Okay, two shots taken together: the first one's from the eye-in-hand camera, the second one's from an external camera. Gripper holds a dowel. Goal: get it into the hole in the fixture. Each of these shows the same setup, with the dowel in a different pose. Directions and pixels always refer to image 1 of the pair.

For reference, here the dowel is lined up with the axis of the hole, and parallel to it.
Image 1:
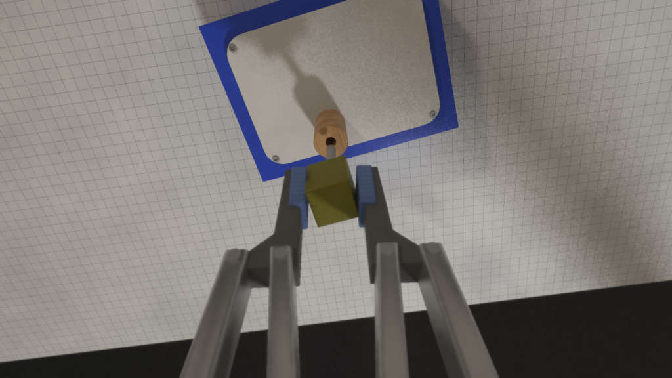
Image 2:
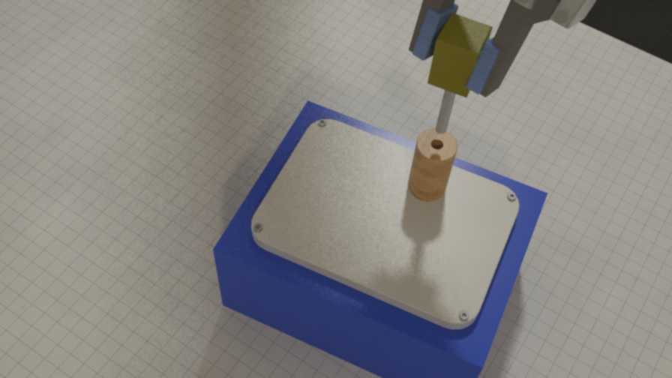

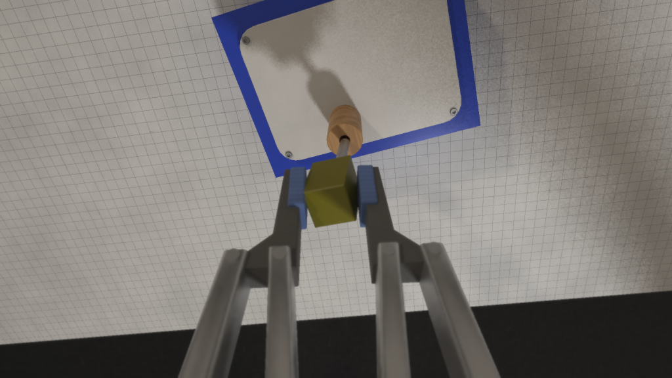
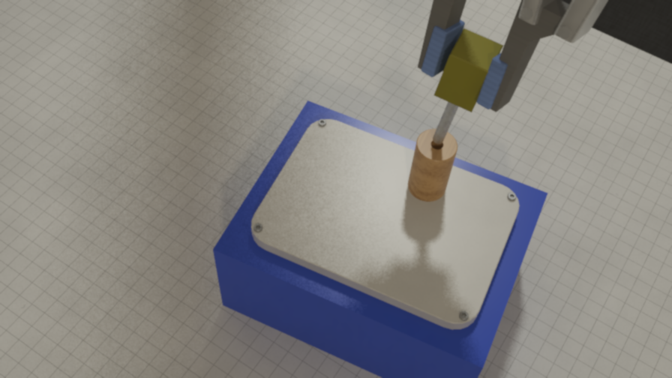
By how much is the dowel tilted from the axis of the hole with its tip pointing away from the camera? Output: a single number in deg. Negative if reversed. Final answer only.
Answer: -3
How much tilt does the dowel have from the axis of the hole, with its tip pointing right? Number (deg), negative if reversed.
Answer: +5
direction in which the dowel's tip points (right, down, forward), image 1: [0.11, -0.51, 0.86]
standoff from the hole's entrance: 3.2 mm

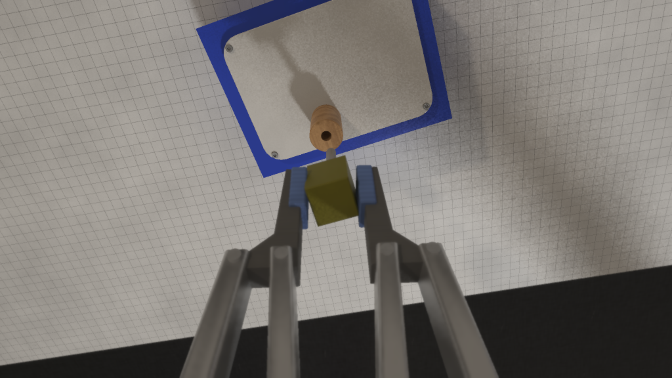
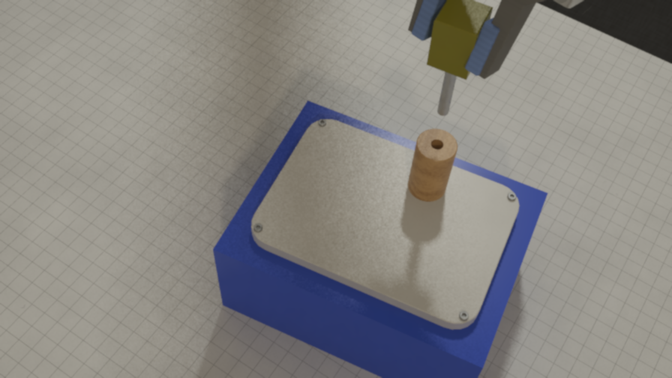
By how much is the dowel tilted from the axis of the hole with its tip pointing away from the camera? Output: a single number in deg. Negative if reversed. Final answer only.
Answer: +2
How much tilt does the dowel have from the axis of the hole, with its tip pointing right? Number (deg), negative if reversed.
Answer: 0
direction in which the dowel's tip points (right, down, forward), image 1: [-0.03, -0.40, 0.92]
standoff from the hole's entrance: 18.9 mm

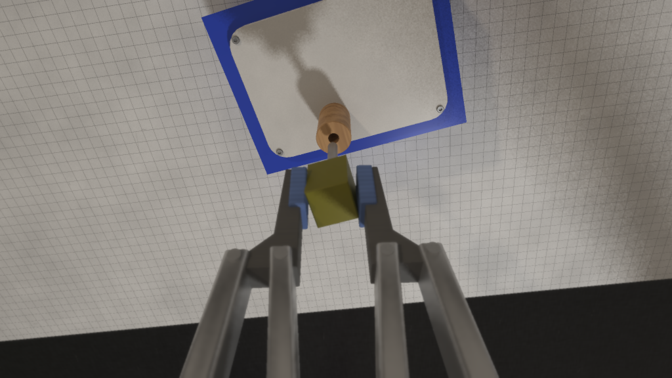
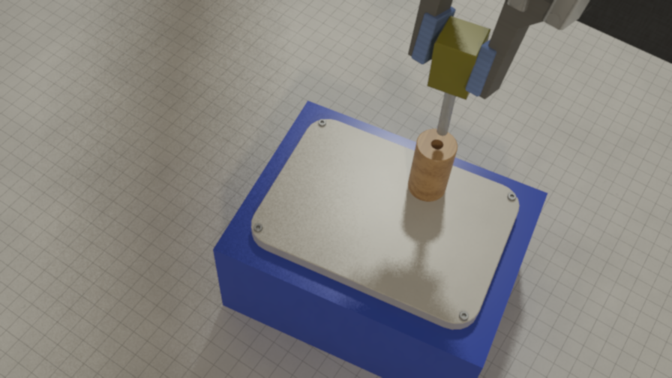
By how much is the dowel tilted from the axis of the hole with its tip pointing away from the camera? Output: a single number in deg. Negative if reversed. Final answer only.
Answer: +1
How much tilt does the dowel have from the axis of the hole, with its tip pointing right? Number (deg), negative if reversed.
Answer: -1
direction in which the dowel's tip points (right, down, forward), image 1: [-0.01, -0.46, 0.89]
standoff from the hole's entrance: 8.4 mm

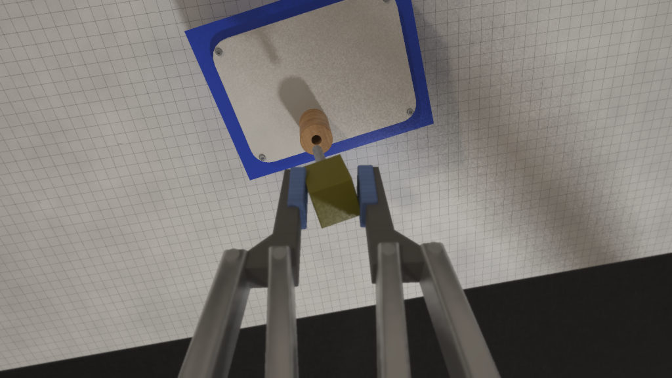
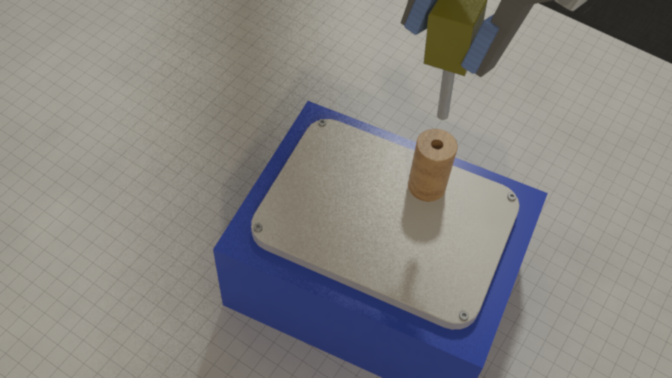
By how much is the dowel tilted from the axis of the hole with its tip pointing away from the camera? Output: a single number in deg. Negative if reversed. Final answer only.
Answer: -1
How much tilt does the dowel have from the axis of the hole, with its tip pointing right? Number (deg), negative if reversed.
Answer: -4
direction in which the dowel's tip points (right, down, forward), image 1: [-0.18, -0.43, 0.89]
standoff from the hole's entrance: 23.8 mm
